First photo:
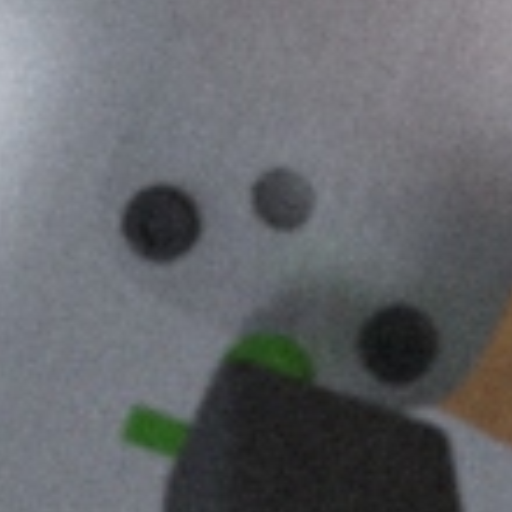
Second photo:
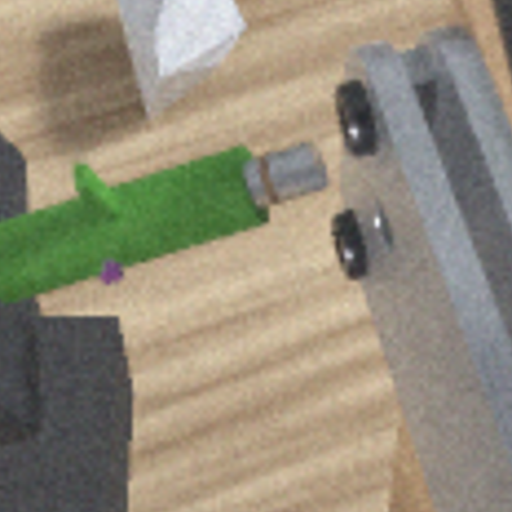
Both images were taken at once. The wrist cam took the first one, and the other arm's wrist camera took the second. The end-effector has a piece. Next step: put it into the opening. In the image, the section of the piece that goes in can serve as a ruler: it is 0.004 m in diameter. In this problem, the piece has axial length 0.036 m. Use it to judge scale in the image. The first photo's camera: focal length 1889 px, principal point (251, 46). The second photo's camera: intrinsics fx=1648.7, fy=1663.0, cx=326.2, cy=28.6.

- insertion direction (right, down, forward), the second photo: [0.96, -0.22, 0.17]

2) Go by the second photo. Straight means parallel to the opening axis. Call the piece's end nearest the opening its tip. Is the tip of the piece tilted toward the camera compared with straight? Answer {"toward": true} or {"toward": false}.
{"toward": true}

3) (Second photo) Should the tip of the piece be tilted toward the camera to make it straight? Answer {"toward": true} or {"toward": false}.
{"toward": false}
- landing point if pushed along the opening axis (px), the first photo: (274, 323)

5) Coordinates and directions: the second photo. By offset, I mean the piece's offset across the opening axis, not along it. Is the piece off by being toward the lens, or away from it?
Away from the lens, 6.8 mm.
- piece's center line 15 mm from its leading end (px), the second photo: (145, 218)
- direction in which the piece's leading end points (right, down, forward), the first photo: [0.00, -0.37, 0.93]
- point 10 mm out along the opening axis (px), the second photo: (254, 261)
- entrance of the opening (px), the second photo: (384, 228)
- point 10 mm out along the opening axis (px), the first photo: (244, 230)
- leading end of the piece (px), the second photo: (320, 164)
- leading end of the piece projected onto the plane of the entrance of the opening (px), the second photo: (350, 156)

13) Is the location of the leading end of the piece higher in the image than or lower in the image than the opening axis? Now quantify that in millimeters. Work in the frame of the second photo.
5.9 mm higher

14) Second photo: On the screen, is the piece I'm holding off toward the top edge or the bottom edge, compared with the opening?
top
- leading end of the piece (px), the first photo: (265, 333)
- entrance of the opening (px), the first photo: (282, 200)

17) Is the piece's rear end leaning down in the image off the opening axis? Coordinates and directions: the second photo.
yes

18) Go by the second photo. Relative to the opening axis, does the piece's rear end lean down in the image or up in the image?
down

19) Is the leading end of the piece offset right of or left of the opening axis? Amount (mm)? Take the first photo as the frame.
0.6 mm left
